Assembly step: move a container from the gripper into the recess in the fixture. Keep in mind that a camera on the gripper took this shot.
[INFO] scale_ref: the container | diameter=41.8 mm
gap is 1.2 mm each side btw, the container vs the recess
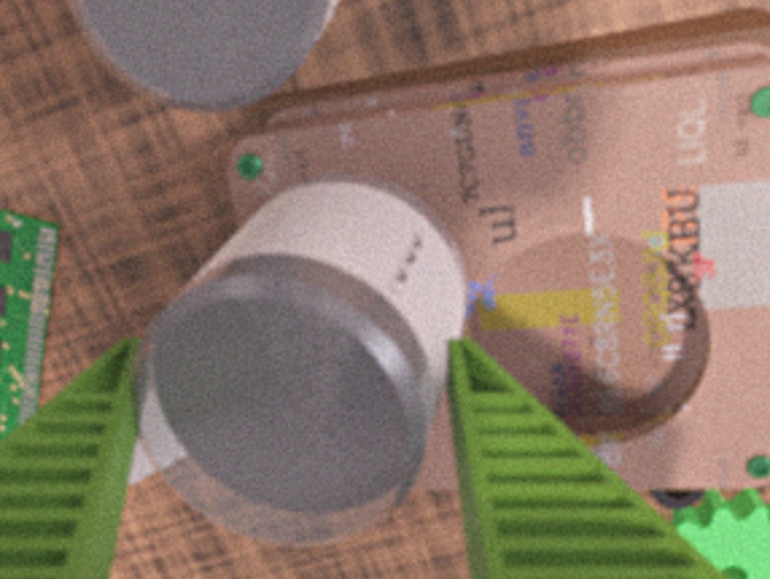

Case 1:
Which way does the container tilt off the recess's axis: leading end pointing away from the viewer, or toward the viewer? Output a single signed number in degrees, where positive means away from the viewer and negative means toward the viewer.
+2

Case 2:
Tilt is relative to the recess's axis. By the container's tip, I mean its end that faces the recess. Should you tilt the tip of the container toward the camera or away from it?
toward

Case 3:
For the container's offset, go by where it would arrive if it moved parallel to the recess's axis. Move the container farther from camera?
Yes

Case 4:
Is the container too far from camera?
No

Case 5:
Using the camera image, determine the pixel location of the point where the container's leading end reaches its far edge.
(328, 373)

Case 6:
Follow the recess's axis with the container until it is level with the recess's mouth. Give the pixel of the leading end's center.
(367, 261)

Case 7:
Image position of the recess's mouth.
(583, 346)

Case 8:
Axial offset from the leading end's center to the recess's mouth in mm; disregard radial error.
11.7 mm

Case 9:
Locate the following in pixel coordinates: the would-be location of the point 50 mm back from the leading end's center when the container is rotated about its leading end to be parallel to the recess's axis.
(261, 427)

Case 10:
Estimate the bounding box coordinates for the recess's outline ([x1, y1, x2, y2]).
[465, 233, 710, 446]

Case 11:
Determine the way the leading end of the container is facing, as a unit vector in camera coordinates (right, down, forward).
[0.23, -0.47, 0.85]

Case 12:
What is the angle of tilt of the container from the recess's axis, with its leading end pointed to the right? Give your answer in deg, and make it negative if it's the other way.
-2

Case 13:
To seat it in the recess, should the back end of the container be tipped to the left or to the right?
left

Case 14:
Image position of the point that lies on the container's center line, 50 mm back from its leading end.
(272, 421)
